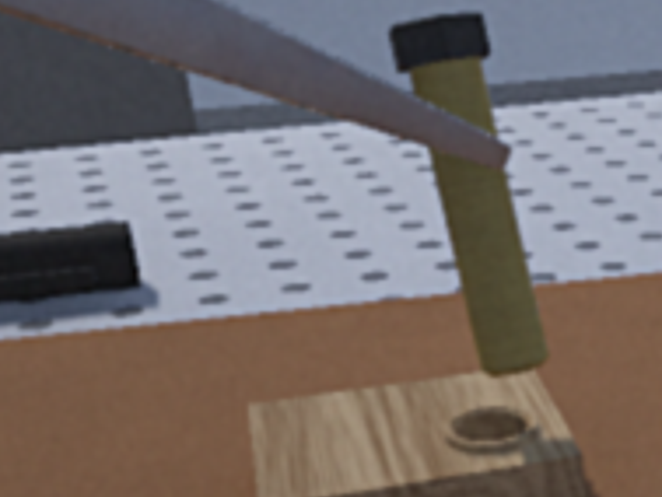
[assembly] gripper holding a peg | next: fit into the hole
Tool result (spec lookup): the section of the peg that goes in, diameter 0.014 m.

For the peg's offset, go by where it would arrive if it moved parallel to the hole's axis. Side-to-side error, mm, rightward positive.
6 mm
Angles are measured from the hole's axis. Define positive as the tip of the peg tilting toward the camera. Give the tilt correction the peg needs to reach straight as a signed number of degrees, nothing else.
-16
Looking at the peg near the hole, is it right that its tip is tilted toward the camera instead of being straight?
Yes
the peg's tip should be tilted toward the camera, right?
no
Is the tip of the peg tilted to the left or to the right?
The tip is tilted to the right.
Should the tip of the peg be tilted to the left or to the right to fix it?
The tip should be tilted to the left.
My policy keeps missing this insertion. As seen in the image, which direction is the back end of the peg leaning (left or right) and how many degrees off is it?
Left, 8 degrees
